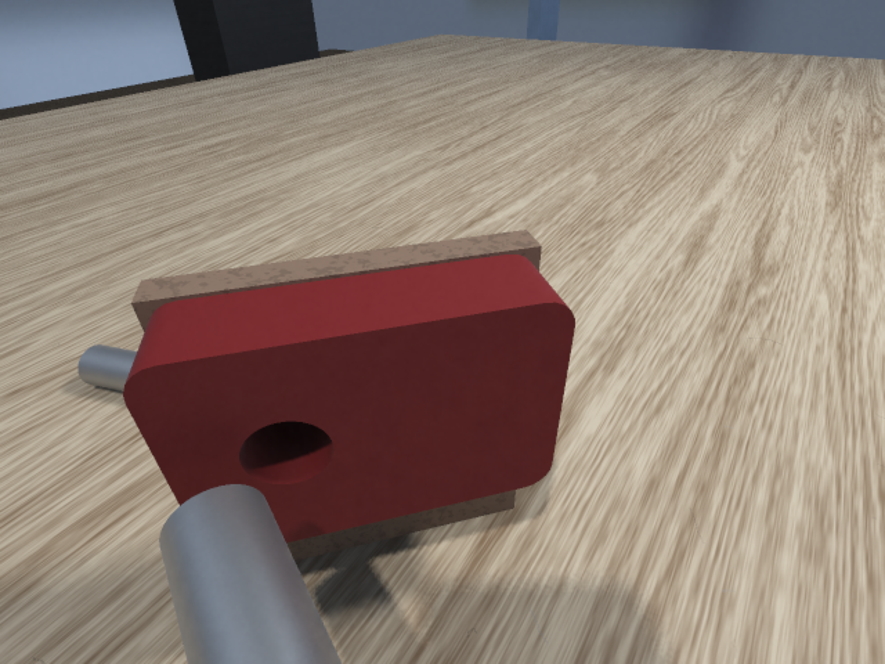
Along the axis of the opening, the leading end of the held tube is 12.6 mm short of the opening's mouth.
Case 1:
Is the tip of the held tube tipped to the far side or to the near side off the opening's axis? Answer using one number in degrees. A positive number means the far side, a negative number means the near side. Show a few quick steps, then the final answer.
If it were straight, the held tube would be seen about 54° from end-on
It's seen about 49° from end-on
Its rear end leans 54 - 49 = 5° to the near side, so its tip points to the far side
Answer: 5
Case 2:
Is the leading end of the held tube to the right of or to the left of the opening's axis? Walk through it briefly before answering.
Tip at (216, 524), opening at (287, 454)
Gap along the axis ≈ 12.6 mm
Pushed straight in, it lands at (223, 465)
Its miss has a component of 63.8 px left
Scale that way ≈ 5.74 px/mm
Offset = 63.8 / 5.74 = 11.1 mm
Answer: Left
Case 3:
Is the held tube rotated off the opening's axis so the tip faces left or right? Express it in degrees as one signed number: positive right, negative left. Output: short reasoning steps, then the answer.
Tip at (216, 524)
20 mm back along its center line: (253, 631)
If it were straight, that would be at (200, 655)
The difference has a component of 52.6 px right
At about 8.12 px/mm, that's 52.6 / 8.12 = 6.5 mm
Its rear end leans asin(6.5 / 20) = 19° that way, so its tip points left
Answer: -19
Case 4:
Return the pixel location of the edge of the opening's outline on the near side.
(291, 421)
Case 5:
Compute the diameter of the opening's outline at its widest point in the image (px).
95 px
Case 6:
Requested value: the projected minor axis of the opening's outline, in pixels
62 px
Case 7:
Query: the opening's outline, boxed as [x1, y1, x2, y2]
[239, 421, 333, 484]
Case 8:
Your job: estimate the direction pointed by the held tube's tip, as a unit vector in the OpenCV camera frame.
[-0.56, -0.47, 0.68]
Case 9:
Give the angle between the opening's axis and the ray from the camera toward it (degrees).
48°
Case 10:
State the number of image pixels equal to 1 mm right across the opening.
5.6
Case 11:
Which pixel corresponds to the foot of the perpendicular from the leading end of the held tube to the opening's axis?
(288, 510)
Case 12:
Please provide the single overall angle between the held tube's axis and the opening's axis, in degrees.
20°
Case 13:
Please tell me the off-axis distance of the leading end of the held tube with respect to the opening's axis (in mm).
11.4 mm
